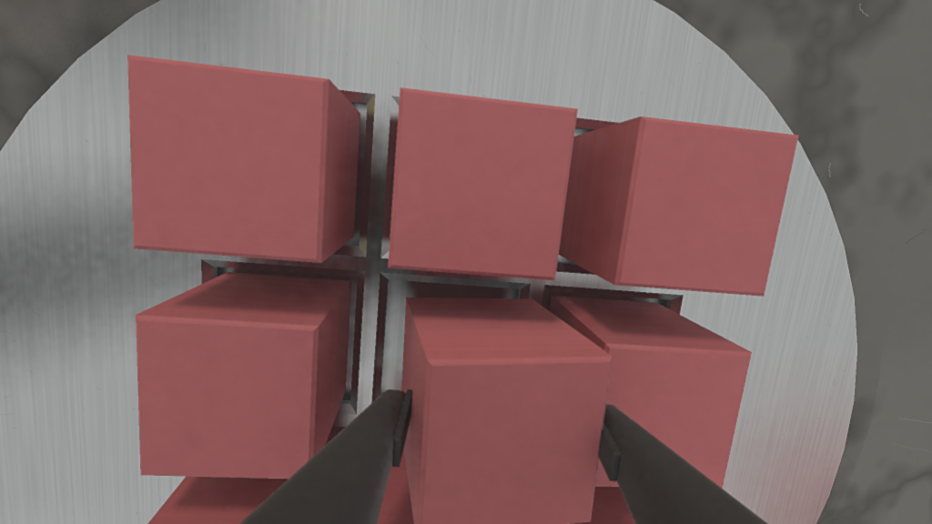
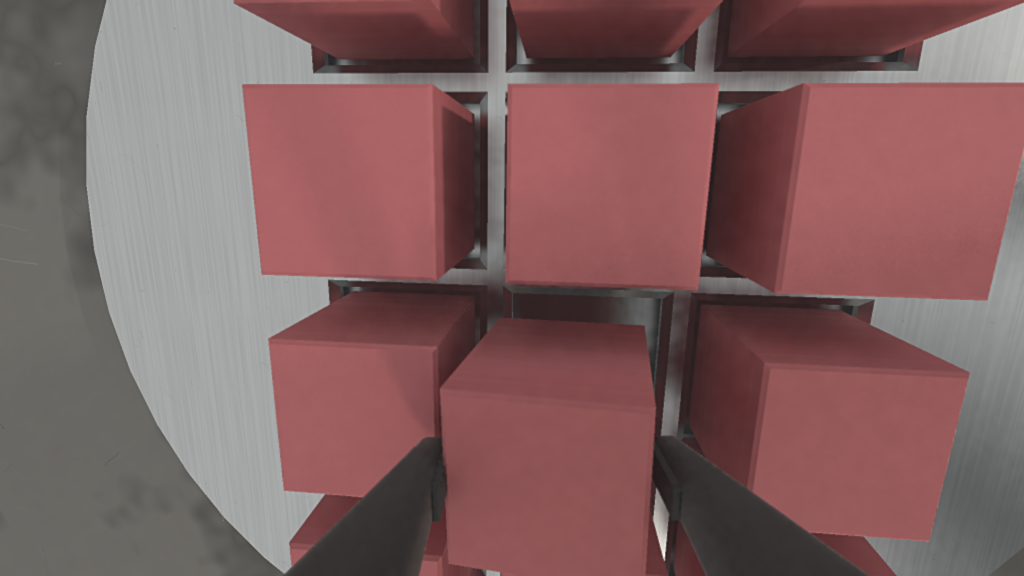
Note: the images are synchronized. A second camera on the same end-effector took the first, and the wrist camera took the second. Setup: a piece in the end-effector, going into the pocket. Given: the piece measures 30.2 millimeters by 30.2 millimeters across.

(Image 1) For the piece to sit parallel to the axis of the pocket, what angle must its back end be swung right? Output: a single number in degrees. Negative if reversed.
-6.9

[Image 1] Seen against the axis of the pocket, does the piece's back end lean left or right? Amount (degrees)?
Right, 6.9°

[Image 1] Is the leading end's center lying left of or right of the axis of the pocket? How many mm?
Right, 3.5 mm

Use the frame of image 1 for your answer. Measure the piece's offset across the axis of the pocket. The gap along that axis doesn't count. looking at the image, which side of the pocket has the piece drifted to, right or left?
right

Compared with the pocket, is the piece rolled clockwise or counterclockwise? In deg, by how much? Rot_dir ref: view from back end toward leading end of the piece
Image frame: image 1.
Counterclockwise, 1.4°

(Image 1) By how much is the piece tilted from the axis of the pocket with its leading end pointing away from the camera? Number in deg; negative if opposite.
-1.3
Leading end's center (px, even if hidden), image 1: [466, 358]
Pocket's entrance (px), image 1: [449, 349]
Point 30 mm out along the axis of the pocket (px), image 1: [459, 408]
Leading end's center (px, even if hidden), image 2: [569, 386]
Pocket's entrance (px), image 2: [583, 368]
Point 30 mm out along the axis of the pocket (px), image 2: [590, 434]
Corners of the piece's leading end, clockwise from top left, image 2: [504, 319], [640, 327], [634, 453], [505, 439]
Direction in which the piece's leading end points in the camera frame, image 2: [0.22, -0.23, 0.95]
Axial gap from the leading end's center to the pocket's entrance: 8.0 mm
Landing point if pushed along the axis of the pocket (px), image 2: [568, 372]
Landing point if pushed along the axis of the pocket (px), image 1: [463, 346]

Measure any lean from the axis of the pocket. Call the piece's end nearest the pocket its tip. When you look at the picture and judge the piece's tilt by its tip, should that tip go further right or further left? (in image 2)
The tip should go further left.

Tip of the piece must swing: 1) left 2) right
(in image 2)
1

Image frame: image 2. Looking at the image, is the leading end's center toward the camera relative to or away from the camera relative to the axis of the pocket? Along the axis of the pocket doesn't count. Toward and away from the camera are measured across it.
Away
